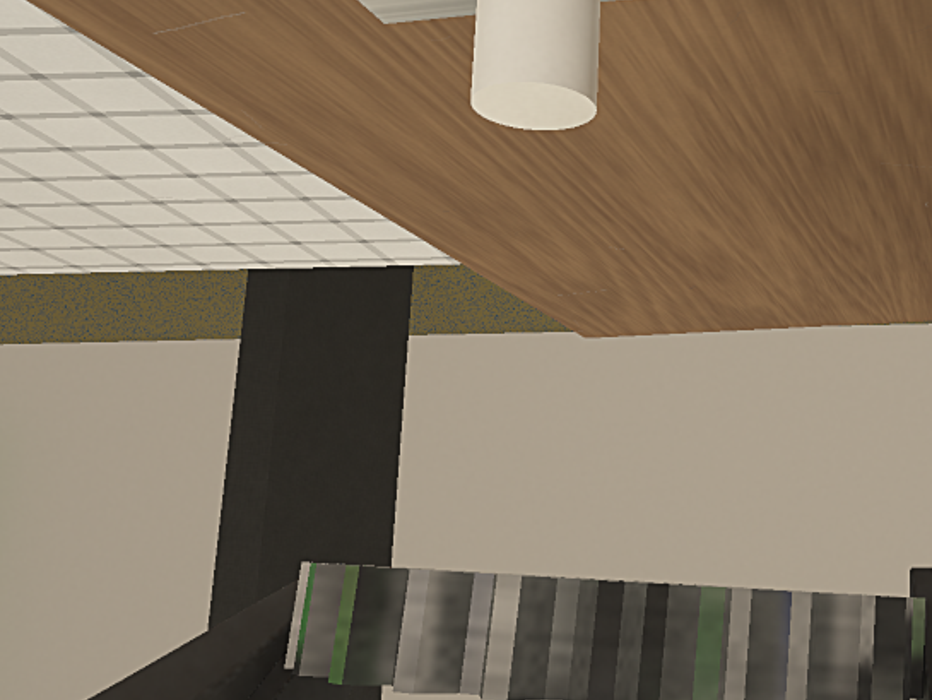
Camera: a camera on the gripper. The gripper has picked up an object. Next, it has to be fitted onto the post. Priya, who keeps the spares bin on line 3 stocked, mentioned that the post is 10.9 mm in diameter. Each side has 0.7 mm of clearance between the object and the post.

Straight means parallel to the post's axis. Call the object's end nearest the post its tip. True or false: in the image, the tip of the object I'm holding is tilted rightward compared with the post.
True
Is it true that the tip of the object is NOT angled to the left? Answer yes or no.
yes
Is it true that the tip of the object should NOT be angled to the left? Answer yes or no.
no
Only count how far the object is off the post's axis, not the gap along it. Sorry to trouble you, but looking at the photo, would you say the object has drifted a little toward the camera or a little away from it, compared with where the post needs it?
toward
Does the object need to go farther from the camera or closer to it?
Farther from the camera, by 2 mm.
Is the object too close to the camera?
Yes.
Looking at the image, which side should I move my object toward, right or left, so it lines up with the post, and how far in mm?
Left, 9 mm
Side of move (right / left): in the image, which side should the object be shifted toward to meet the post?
Left
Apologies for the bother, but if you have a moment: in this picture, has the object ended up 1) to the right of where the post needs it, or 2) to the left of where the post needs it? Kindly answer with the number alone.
1
